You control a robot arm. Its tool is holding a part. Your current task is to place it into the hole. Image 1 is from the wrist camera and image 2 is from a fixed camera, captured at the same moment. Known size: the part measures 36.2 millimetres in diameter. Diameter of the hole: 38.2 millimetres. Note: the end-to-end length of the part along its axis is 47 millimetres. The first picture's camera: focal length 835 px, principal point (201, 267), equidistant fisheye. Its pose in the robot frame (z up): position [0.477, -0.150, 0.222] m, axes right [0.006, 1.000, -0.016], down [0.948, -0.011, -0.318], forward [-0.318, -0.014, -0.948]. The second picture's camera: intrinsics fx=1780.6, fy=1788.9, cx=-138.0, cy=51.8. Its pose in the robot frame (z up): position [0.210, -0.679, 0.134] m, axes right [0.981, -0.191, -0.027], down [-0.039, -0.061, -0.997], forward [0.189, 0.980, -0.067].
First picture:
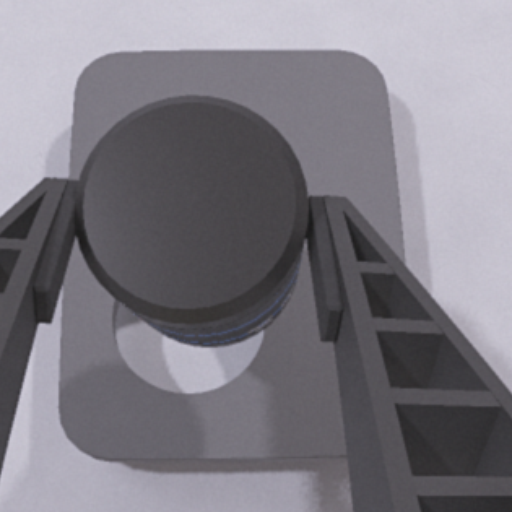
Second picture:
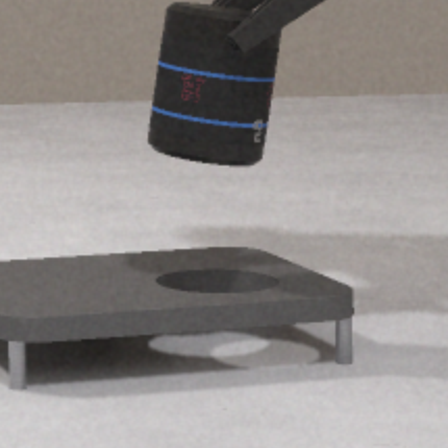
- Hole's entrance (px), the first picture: (188, 317)
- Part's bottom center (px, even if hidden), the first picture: (210, 260)
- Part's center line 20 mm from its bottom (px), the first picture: (202, 239)
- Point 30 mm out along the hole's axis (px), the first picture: (184, 280)
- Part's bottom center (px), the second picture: (203, 155)
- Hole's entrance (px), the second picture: (217, 280)
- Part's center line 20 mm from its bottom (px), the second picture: (212, 93)
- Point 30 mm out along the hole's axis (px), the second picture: (215, 185)
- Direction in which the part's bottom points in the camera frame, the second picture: [-0.12, 0.99, 0.11]
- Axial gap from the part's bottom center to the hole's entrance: 39 mm
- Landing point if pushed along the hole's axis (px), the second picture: (205, 277)
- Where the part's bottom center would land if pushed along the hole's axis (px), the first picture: (211, 311)
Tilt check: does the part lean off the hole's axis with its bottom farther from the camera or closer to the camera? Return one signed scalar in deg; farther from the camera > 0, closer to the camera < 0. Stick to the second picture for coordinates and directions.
1
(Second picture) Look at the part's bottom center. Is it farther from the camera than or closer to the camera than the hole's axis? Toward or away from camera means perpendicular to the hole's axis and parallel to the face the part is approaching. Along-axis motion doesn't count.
Farther
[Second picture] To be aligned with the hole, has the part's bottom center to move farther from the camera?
No
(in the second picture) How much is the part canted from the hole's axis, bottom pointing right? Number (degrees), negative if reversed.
-9
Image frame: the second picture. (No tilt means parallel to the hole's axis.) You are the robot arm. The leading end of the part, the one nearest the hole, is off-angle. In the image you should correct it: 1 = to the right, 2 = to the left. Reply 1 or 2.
1
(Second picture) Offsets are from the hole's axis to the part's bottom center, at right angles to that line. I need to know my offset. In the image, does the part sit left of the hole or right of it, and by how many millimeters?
Left of it, 4 mm
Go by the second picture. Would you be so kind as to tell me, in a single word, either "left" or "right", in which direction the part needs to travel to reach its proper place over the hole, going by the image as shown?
right
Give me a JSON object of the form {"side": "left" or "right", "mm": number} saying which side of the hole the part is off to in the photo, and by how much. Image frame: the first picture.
{"side": "right", "mm": 6}
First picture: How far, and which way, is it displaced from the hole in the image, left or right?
6 mm right
